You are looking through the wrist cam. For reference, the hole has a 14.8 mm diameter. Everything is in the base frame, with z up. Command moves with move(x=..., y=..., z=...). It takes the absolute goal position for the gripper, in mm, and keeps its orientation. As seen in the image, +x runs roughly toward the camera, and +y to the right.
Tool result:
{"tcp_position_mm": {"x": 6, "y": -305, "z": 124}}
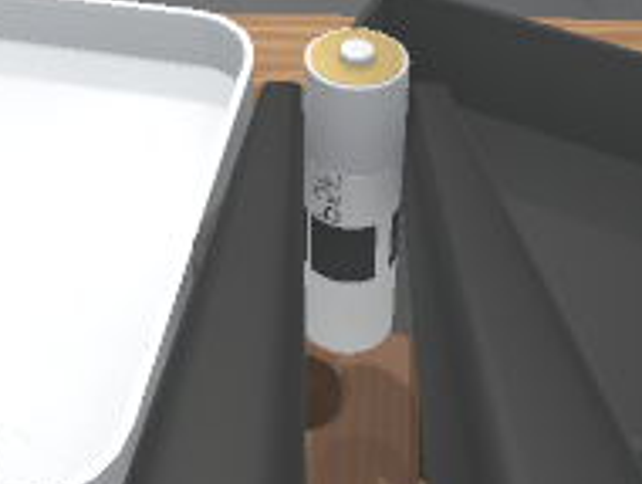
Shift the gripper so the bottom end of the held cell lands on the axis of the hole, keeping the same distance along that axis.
move(x=8, y=-312, z=124)
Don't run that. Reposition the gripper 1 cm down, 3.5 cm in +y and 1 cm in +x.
move(x=16, y=-270, z=114)
